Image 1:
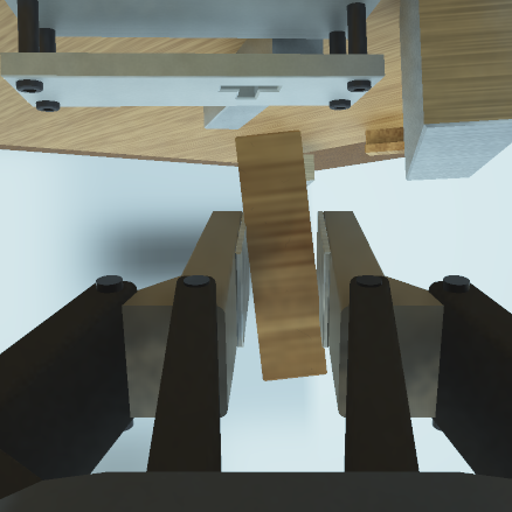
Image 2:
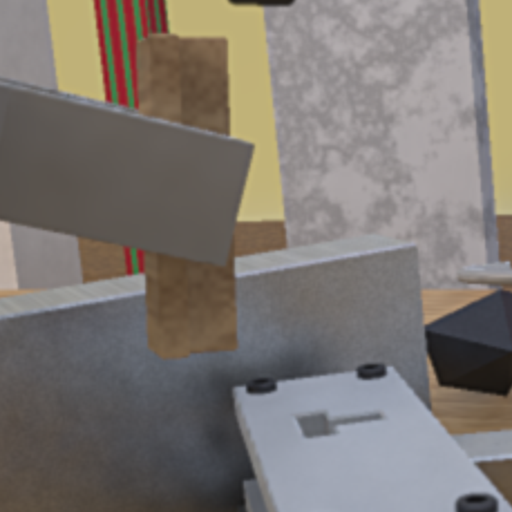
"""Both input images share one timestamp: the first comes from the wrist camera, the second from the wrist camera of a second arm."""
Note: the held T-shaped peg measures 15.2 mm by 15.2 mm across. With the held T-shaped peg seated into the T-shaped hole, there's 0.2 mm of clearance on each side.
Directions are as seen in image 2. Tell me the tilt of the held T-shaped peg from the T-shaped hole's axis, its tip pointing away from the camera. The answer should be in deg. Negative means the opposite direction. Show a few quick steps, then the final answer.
If it were straight, the held T-shaped peg would be seen about 77° from end-on
It's seen about 82° from end-on
Its tail end leans 82 - 77 = 5° farther from the camera, so its tip points closer to the camera
=> -5
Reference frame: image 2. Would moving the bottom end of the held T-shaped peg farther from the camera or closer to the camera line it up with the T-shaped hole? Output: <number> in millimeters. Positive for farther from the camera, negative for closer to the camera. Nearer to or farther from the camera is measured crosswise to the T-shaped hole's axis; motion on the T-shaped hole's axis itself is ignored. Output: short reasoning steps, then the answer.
Image 2: tip at (194, 351), T-shaped hole at (341, 420)
Image 1: tip at (268, 135), T-shaped hole at (248, 93)
Let g be the gap along the axis, d the offset away from image 2's camera, and s the offset to the right in image 2
s ≈ -25.7 mm
In image 2 it looks 15.1 mm out along the axis: 0.96 g + 0.29 d + 0.01 s = 15.1
In image 1 it looks 4.4 mm across the axis (right is positive): 0.98 d - 0.18 s = 4.4
Solving: g = 16.1 mm, d = -0.2 mm
=> 0.2
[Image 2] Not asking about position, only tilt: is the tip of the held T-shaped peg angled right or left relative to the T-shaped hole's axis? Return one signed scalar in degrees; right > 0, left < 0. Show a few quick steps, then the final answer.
Tip at (194, 351)
50 mm back along its center line: (185, 79)
If it were straight, that would be at (163, 80)
The difference has a component of 20.4 px right
At about 5.55 px/mm, that's 20.4 / 5.55 = 3.7 mm
Its tail end leans asin(3.7 / 50) = 4° that way, so its tip points left
=> -4
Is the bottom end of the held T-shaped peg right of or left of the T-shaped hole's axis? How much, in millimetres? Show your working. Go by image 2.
Tip at (194, 351), T-shaped hole at (341, 420)
Gap along the axis ≈ 16.2 mm
Pushed straight in, it lands at (204, 435)
Its miss has a component of 137.4 px left
Scale that way ≈ 5.35 px/mm
Offset = 137.4 / 5.35 = 25.7 mm
=> Left, 25.7 mm
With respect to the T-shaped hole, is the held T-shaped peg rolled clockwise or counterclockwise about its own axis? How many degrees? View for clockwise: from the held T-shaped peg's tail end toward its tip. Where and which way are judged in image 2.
Counterclockwise, 8°
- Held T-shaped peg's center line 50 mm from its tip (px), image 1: (291, 339)
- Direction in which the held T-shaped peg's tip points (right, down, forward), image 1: [-0.11, -0.99, -0.06]
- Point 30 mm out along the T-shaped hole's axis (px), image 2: (325, 263)
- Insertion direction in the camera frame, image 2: [0.10, 0.98, 0.16]
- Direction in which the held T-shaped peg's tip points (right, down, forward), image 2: [0.03, 1.00, 0.07]
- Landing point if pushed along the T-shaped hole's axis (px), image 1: (265, 68)
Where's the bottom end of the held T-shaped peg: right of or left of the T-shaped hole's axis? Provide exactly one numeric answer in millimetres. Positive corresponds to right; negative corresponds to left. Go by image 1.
4.7
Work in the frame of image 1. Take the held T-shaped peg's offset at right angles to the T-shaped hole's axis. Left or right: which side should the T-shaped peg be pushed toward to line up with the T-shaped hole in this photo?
left
